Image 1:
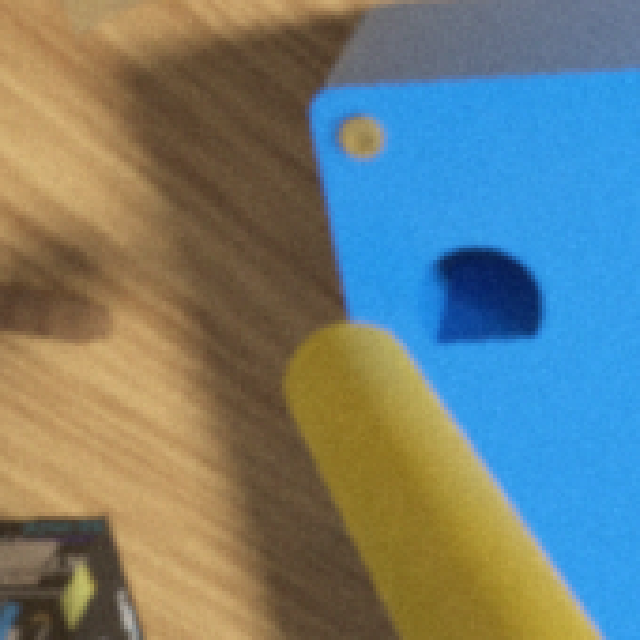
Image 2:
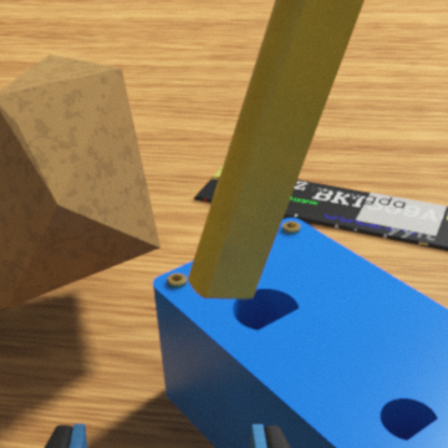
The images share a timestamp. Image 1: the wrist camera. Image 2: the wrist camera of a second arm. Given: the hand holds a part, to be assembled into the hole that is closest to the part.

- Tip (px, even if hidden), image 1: [347, 377]
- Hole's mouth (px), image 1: [480, 306]
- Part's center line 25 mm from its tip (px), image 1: [408, 482]
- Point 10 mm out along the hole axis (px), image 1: [474, 342]
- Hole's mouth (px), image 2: [265, 309]
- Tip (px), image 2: [219, 291]
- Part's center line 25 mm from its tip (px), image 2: [257, 181]
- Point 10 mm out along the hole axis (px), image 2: [266, 275]
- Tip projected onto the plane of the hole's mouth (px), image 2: [220, 338]
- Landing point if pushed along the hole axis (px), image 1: [363, 325]

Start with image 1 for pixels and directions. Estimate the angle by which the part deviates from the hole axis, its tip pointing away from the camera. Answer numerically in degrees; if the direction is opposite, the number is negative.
7

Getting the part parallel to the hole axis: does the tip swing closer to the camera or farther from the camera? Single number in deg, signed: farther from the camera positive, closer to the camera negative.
-7

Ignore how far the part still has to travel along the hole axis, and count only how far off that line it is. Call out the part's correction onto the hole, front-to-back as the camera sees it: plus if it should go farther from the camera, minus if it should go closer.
-6.7 mm

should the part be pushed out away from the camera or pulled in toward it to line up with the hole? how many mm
pulled in toward the camera, 6.7 mm

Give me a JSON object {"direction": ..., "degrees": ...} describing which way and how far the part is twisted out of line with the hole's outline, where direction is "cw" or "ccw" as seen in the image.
{"direction": "cw", "degrees": 8}

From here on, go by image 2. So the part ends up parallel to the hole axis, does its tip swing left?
No

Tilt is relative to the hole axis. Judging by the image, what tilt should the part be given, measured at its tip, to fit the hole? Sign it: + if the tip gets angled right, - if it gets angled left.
18°

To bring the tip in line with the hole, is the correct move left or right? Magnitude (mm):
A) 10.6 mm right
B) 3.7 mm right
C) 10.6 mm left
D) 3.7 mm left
A

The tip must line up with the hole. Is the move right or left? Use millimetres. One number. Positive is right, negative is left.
10.6
